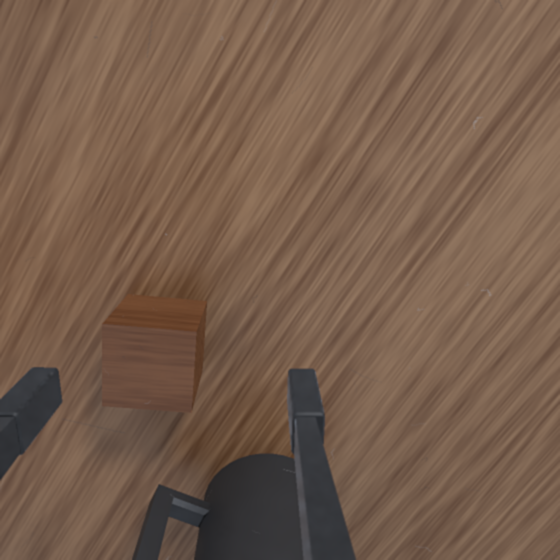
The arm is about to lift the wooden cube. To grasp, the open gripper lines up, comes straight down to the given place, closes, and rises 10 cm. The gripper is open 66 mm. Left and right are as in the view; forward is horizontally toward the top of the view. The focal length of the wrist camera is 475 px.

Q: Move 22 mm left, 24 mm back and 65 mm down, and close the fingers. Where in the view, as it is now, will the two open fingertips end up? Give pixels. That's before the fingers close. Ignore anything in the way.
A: (79, 360) and (231, 361)

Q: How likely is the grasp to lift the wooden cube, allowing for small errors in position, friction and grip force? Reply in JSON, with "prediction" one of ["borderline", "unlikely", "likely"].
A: {"prediction": "likely"}

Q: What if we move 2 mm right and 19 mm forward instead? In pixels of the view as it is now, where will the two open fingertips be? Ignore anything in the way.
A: (60, 323) and (296, 325)

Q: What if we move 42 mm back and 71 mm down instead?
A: (136, 389) and (279, 389)
